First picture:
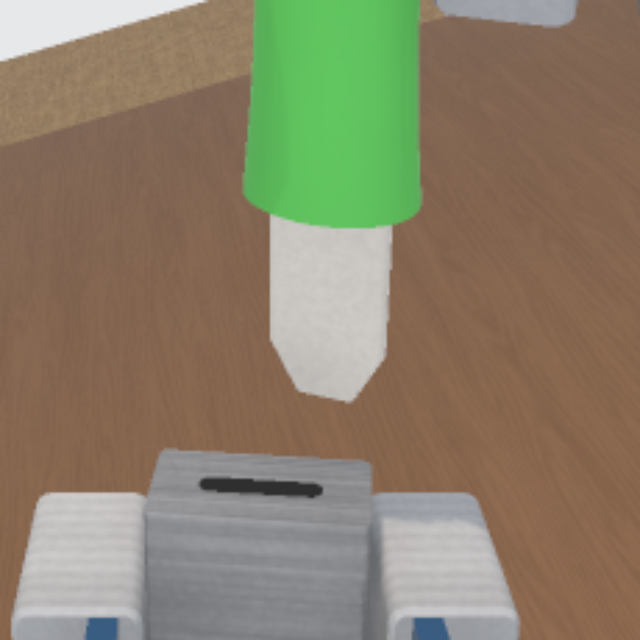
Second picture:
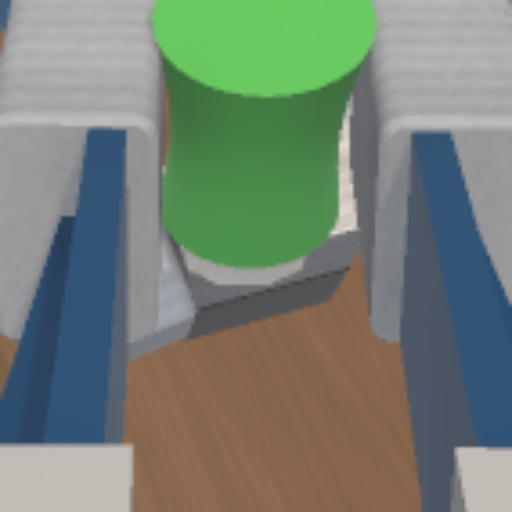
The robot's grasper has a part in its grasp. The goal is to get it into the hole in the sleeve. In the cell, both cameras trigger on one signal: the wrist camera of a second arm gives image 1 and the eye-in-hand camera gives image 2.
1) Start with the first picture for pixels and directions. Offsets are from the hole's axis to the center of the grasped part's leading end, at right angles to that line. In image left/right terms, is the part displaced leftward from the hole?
No
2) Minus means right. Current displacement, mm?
-5.5 mm
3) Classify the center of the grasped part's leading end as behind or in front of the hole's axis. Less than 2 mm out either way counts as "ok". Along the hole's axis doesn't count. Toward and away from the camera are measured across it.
behind
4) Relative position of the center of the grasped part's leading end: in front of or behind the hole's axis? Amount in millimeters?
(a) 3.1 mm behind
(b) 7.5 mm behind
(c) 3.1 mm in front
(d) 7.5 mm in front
b
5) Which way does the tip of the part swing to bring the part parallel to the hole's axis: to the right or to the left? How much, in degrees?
0 deg
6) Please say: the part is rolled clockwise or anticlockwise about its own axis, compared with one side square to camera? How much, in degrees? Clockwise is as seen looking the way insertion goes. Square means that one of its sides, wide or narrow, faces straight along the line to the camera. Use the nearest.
clockwise, 17 deg
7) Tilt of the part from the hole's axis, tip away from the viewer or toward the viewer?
away
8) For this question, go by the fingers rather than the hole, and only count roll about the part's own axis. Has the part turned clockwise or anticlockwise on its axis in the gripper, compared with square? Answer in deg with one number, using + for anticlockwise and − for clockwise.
0
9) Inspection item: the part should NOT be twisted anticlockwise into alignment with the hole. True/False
False
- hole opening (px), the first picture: x=260, y=487
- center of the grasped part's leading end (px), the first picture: x=325, y=393
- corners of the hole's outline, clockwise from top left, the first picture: x=201, y=476, x=322, y=483, x=321, y=498, x=197, y=490
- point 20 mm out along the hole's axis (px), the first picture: x=263, y=274
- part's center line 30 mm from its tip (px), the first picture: x=333, y=82
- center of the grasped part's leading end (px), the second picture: x=242, y=279
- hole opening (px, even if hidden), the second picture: x=269, y=194
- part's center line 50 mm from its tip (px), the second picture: x=261, y=51
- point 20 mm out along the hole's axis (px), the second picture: x=285, y=141
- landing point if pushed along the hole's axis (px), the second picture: x=239, y=289
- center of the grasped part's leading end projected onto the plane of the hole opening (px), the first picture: x=323, y=443
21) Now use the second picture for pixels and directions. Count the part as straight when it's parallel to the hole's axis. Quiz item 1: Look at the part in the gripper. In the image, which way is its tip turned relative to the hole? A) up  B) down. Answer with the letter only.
B
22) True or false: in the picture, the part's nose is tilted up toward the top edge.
False
